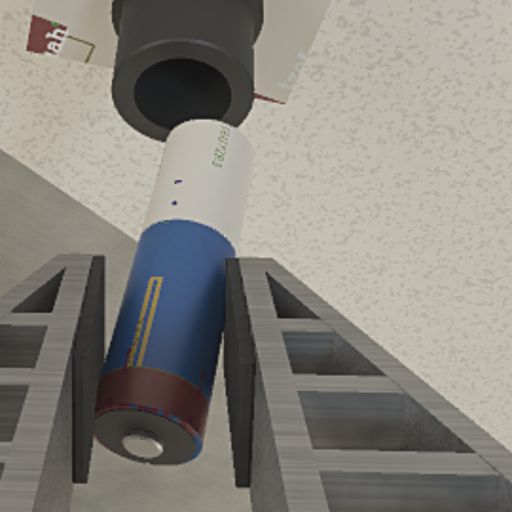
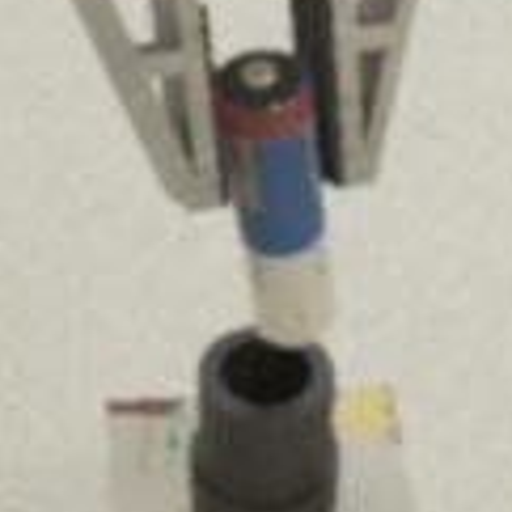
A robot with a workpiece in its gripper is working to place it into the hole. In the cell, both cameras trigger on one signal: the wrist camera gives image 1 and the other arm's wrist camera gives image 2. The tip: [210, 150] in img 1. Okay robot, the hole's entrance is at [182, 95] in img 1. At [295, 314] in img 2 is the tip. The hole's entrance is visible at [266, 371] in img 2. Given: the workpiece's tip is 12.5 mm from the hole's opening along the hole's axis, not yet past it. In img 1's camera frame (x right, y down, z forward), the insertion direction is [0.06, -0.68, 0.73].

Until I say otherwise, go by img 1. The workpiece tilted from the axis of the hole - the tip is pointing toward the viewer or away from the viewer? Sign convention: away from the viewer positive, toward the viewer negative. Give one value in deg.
-0.2
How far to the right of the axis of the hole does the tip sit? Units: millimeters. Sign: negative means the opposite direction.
5.0
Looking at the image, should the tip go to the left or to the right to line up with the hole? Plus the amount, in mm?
5.0 mm left
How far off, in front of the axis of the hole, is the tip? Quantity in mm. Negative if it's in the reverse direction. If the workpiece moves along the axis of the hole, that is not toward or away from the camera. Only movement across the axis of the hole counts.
-0.2
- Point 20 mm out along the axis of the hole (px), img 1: [177, 183]
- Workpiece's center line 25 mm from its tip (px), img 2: [279, 206]
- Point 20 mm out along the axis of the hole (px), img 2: [268, 287]
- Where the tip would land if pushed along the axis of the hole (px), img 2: [293, 366]
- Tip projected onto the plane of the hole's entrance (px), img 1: [211, 97]
